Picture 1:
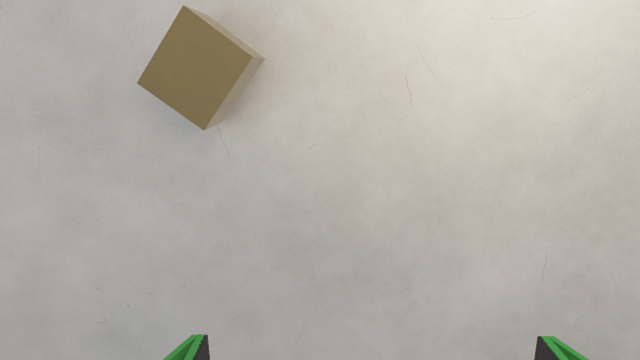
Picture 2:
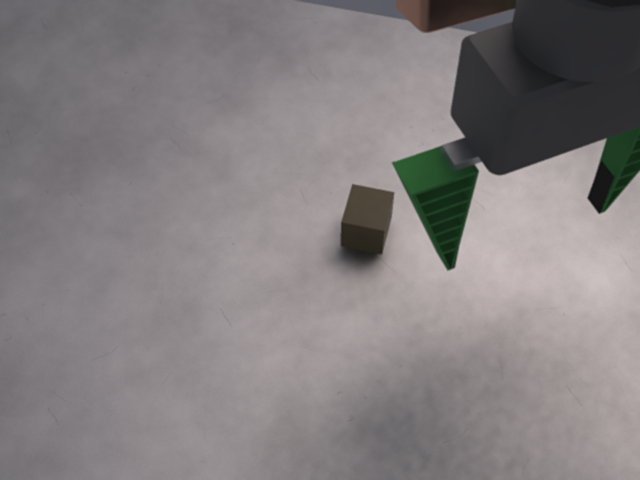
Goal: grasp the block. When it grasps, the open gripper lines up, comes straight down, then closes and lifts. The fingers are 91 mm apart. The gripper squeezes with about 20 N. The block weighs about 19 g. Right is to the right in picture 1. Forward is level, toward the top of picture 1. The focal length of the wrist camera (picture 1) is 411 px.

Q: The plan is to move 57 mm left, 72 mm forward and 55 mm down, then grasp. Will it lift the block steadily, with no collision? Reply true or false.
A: true
